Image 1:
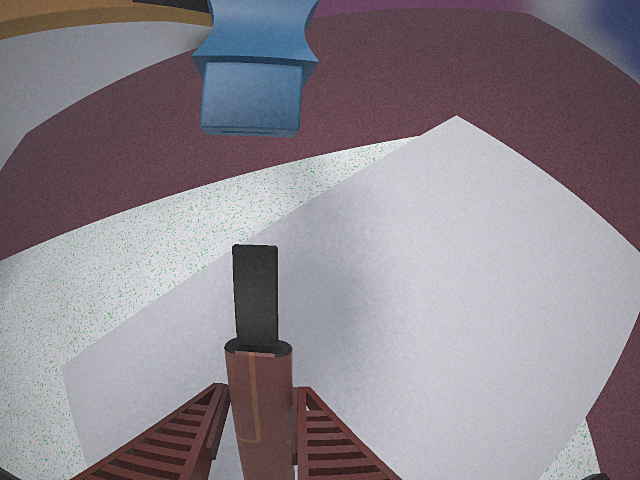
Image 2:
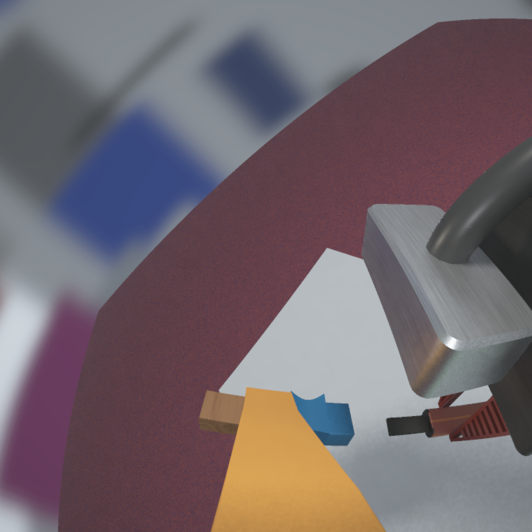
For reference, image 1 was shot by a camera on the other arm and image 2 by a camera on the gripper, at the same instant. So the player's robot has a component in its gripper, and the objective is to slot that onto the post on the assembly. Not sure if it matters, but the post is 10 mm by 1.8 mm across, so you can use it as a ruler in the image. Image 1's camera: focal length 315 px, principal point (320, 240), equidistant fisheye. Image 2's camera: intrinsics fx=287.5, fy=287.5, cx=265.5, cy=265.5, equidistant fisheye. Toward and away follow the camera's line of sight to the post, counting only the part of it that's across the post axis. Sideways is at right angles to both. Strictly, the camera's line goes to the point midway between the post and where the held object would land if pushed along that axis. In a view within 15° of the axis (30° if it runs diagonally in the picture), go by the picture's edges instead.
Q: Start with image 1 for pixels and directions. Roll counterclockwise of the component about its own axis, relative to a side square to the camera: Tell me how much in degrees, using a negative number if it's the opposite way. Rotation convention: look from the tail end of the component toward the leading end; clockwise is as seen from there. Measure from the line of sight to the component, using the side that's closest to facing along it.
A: -1.0
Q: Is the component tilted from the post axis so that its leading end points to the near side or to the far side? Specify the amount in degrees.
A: Far side, 1.1°
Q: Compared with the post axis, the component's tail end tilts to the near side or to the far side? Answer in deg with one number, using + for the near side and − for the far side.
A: 1.1
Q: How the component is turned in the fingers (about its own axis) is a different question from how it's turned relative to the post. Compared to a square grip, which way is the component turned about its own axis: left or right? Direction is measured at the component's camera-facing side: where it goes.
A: Left
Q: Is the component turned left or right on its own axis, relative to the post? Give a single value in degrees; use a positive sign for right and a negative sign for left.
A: 13.6
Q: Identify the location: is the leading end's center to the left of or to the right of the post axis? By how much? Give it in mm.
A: Left, 1.3 mm
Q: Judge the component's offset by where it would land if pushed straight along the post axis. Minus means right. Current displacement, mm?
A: 1.3 mm
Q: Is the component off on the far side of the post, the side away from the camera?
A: No
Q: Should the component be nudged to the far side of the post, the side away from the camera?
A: Yes
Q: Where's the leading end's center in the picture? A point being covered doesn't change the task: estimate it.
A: (249, 132)
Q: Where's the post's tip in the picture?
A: (254, 245)
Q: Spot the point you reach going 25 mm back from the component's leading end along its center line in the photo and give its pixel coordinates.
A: (260, 19)
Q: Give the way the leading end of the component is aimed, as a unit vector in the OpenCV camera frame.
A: [-0.05, 0.98, 0.18]
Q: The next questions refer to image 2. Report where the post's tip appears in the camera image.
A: (387, 426)
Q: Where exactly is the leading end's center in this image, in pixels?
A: (348, 424)
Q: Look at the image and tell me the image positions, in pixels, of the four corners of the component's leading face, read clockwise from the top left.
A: (348, 402), (355, 434), (347, 446), (342, 415)
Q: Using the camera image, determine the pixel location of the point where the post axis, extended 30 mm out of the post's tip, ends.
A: (330, 428)
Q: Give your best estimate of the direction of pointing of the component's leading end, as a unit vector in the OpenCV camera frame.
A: [0.99, 0.14, 0.01]
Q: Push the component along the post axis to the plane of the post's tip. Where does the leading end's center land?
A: (392, 422)
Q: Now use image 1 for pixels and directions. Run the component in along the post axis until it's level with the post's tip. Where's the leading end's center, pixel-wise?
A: (248, 250)
